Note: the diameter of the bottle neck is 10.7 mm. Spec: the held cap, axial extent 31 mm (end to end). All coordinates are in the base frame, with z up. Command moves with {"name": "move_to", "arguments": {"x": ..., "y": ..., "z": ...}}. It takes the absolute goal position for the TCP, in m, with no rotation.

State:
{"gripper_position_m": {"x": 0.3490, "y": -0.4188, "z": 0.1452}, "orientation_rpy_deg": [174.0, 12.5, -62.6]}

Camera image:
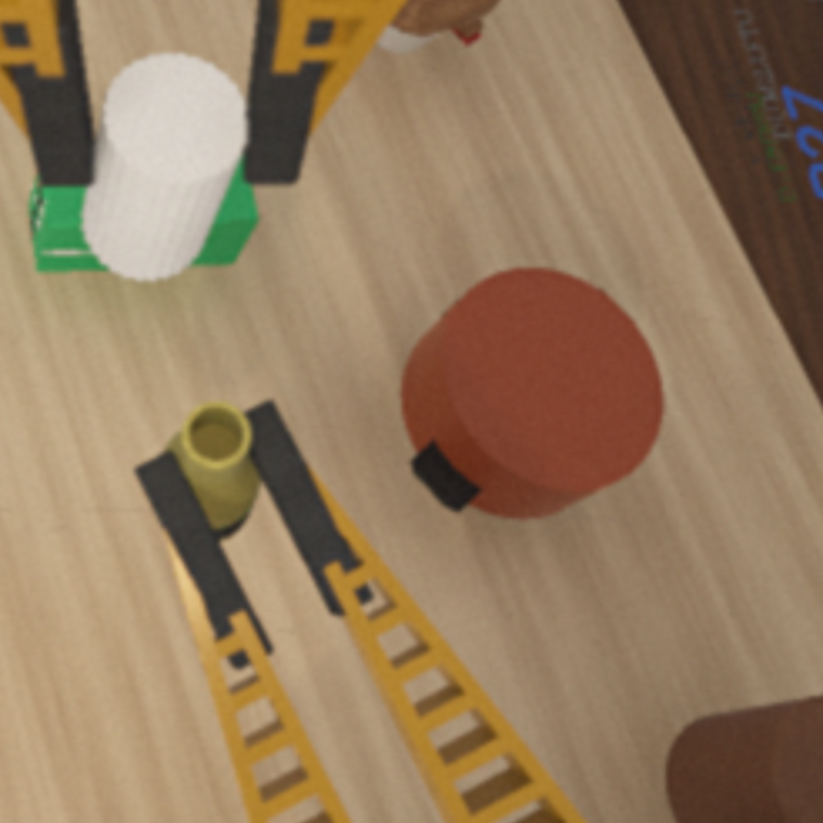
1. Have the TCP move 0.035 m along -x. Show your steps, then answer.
Now at {"x": 0.3490, "y": -0.4188, "z": 0.1452}
Move by {"x": -0.0350, "y": 0.0000, "z": 0.0000}
x: 0.3490 - 0.0350 = 0.3140
y: -0.4188 + 0.0000 = -0.4188
z: 0.1452 + 0.0000 = 0.1452
Answer: {"name": "move_to", "arguments": {"x": 0.3140, "y": -0.4188, "z": 0.1452}}
